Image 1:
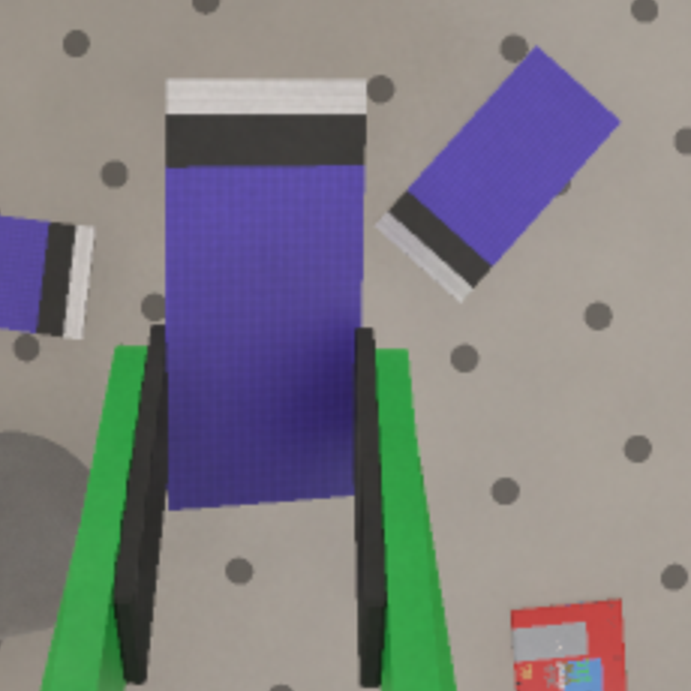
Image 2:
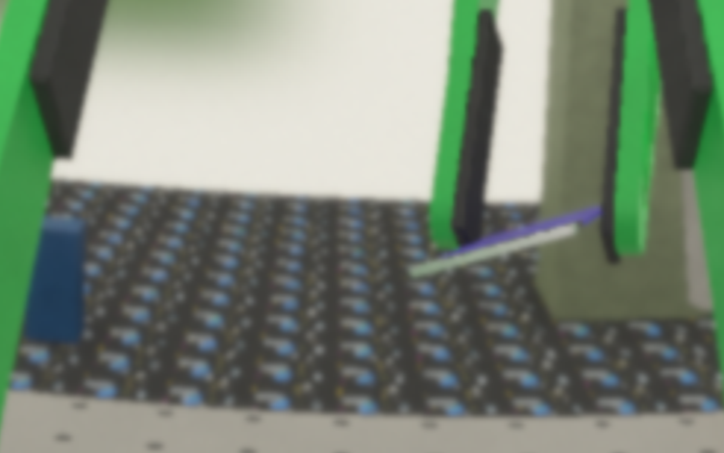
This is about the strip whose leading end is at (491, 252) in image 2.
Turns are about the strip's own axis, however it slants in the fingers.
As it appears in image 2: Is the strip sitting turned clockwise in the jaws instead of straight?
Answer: No

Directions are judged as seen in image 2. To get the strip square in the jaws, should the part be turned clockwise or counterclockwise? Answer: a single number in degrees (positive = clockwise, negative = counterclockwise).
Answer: 17

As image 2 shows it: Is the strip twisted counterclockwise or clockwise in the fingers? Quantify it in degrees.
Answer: Counterclockwise, 17°
